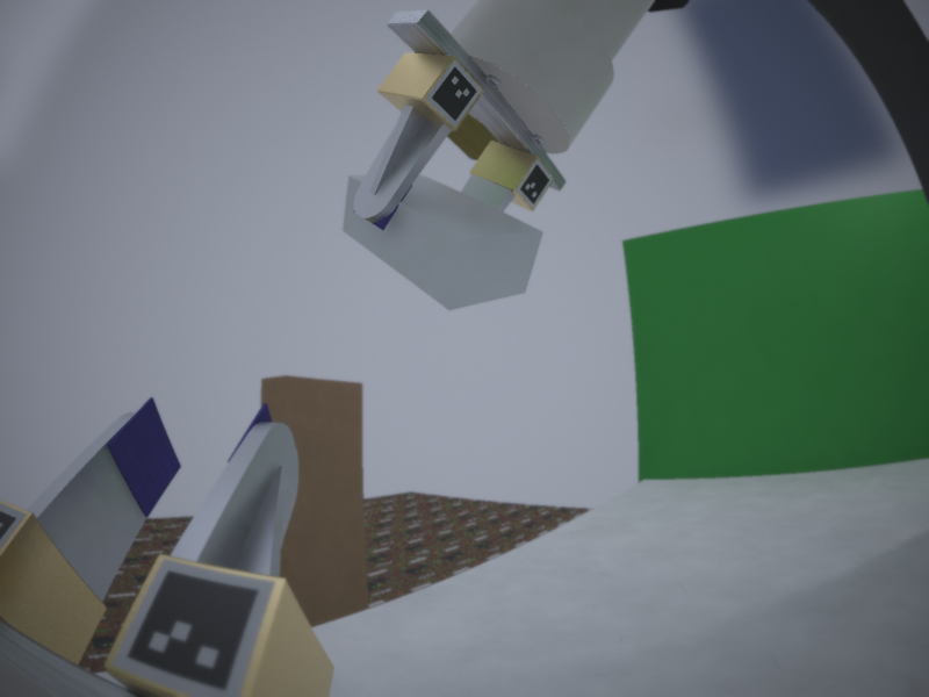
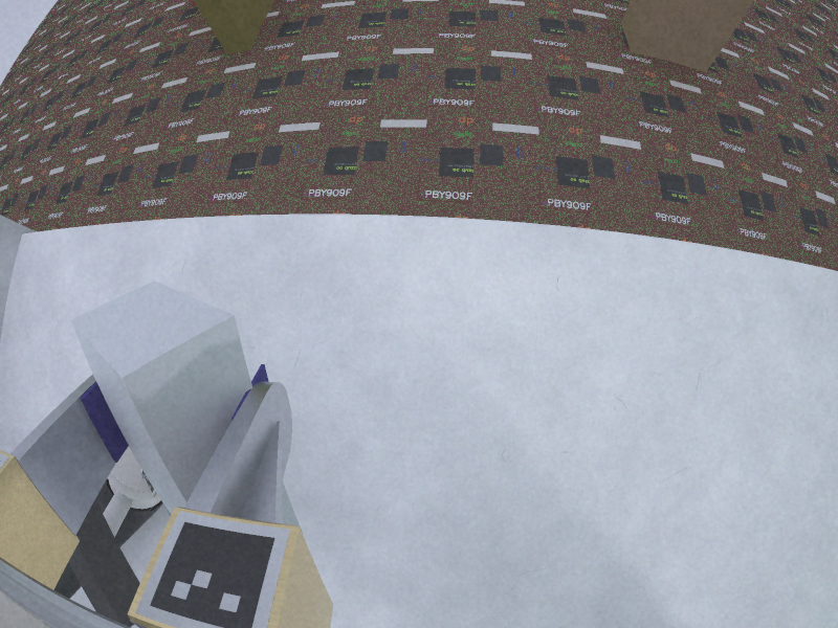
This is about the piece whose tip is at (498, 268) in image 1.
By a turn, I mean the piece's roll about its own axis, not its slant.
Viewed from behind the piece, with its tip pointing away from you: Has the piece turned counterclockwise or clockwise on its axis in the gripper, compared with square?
Clockwise
